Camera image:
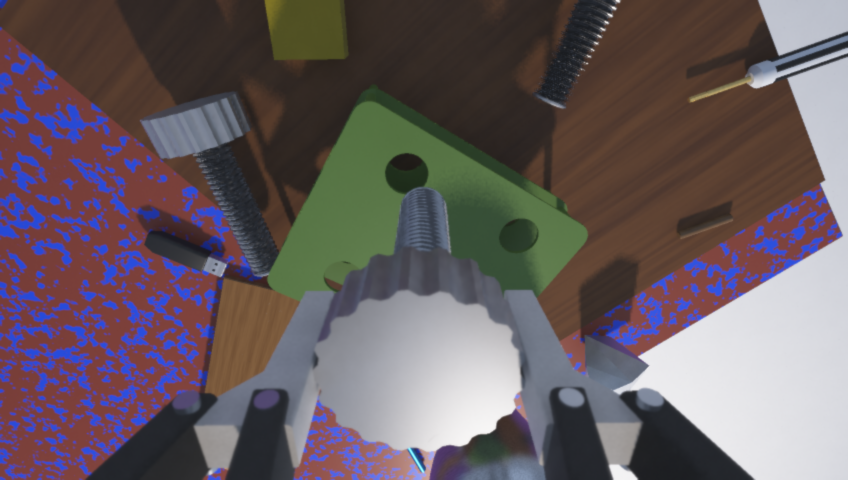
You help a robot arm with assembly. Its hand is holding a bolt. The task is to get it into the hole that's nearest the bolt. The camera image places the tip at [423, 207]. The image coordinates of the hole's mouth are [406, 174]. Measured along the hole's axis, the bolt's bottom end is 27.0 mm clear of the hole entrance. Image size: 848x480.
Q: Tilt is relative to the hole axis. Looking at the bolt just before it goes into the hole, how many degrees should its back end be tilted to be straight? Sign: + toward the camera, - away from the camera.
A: -2°

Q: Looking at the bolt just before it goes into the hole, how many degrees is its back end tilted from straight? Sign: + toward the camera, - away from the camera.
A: +2°

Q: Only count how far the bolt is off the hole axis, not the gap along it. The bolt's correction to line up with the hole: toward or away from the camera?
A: Toward

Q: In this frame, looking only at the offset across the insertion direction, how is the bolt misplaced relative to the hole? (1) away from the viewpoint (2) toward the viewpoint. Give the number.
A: 1

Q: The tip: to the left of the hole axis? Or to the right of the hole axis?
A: right

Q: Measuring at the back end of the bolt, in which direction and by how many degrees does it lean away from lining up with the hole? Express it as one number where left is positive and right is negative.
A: +3°

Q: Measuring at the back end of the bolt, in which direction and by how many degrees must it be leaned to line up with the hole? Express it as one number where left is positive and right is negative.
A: -3°

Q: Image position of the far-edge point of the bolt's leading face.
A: [425, 226]

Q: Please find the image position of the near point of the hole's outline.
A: [404, 153]

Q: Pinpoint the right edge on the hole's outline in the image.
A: [428, 172]

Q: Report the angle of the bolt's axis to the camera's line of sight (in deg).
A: 22°

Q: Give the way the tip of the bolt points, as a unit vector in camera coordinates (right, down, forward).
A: [0.01, -0.45, 0.89]

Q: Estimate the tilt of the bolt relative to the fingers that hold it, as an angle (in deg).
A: 1°

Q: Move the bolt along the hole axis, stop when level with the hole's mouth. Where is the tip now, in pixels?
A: [420, 184]

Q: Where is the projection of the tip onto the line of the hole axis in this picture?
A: [407, 196]
